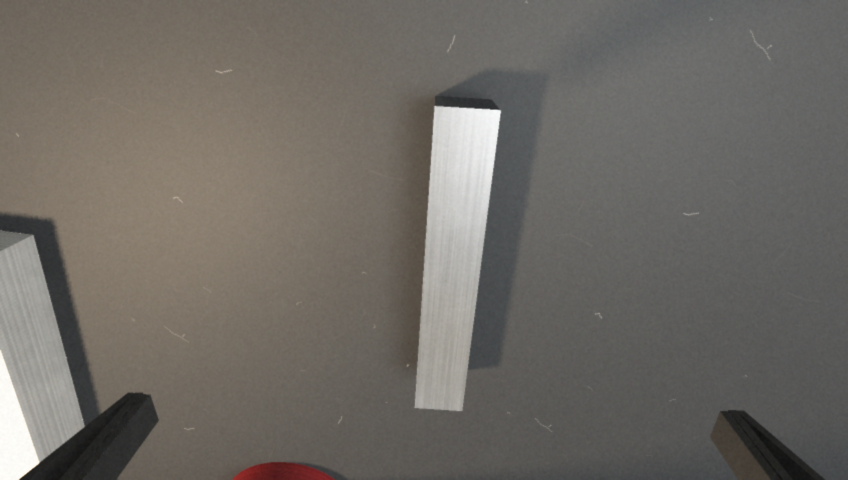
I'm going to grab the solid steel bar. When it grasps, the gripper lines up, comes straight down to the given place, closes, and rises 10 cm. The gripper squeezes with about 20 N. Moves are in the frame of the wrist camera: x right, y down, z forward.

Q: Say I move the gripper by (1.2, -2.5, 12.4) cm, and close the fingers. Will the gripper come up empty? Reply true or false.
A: false

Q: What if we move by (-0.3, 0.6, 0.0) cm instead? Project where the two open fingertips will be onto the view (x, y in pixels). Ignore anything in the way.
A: (141, 438) and (698, 455)

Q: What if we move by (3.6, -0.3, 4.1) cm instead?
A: (366, 343) and (744, 353)

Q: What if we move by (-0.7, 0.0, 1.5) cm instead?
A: (163, 381) and (636, 395)

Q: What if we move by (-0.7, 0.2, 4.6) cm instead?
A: (225, 357) and (588, 367)
